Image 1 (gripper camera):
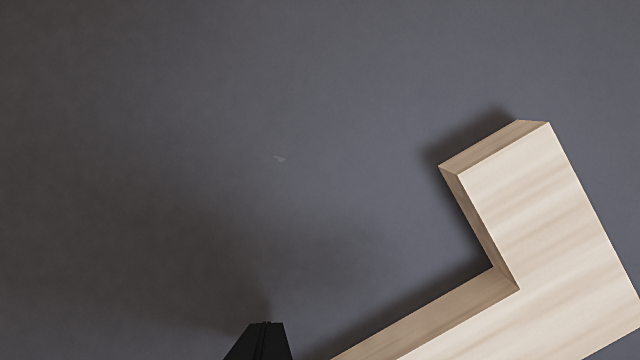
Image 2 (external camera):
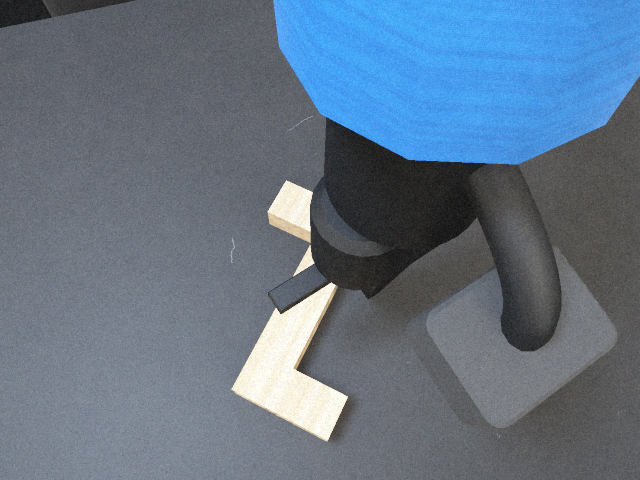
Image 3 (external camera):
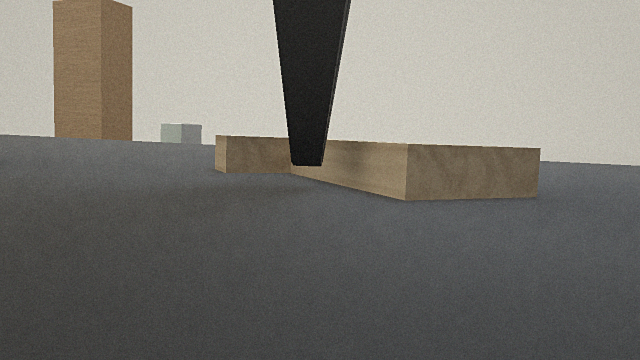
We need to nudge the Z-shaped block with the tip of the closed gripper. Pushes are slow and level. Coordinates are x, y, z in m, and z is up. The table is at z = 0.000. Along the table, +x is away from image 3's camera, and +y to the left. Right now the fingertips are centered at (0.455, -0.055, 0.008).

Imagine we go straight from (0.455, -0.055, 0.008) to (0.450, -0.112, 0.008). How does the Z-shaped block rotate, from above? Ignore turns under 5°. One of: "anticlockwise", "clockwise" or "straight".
anticlockwise
